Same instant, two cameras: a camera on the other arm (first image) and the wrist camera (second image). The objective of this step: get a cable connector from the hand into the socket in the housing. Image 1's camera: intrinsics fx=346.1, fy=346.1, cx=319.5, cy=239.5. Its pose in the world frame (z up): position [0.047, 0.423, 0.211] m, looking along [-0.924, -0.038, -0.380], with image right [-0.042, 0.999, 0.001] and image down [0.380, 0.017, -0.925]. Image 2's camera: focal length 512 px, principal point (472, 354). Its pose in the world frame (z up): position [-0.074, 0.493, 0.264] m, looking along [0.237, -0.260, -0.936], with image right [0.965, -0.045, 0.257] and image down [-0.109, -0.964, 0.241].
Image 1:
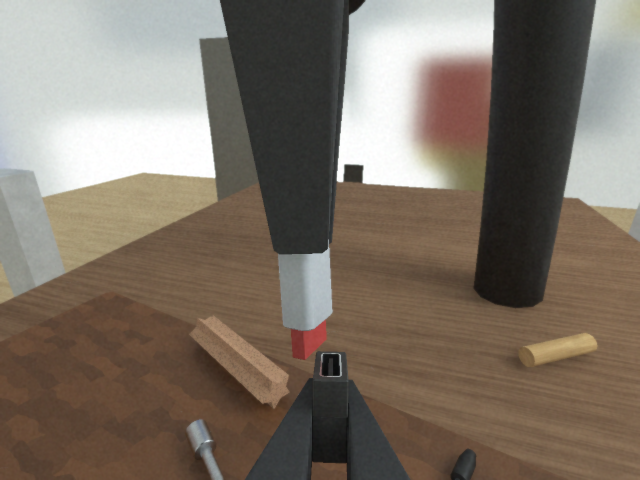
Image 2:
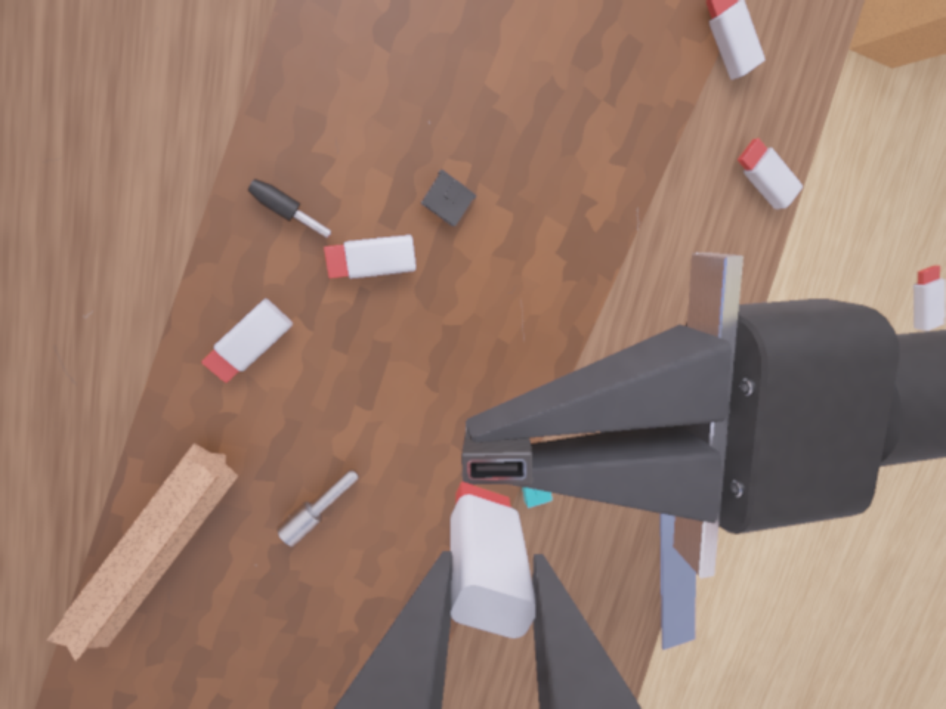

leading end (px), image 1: (310, 348)
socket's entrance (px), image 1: (330, 364)
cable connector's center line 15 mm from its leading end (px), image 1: (307, 302)
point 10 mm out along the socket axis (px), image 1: (331, 331)
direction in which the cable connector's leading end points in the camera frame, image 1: [0.05, 0.99, 0.16]
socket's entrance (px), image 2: (496, 469)
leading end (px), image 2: (482, 495)
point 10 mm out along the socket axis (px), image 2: (496, 487)
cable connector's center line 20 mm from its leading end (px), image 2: (487, 542)
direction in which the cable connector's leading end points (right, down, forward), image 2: [-0.04, -0.32, 0.95]
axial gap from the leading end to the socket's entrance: 3.1 mm
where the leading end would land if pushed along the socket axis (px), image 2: (483, 490)
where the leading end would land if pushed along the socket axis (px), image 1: (310, 357)
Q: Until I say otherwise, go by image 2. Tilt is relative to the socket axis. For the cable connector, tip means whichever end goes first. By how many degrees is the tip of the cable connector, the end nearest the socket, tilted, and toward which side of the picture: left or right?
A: 6° to the left
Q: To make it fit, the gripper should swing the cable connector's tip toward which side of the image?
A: Right
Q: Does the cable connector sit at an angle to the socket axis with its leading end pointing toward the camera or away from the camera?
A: toward
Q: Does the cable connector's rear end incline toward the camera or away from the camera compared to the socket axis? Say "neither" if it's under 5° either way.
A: neither
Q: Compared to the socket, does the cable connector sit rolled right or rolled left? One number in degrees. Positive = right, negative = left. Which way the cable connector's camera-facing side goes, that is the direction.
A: +25
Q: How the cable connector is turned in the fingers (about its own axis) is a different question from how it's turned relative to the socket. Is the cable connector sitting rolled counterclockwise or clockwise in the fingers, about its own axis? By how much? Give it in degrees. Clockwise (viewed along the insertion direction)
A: 22° clockwise
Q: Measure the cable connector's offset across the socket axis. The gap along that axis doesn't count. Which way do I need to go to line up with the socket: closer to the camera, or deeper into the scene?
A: Closer to the camera.
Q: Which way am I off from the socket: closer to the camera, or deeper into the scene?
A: Deeper into the scene.
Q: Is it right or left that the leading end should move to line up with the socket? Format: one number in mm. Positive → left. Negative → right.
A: -3.7
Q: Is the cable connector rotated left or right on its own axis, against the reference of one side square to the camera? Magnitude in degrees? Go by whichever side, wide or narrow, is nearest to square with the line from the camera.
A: 28° right
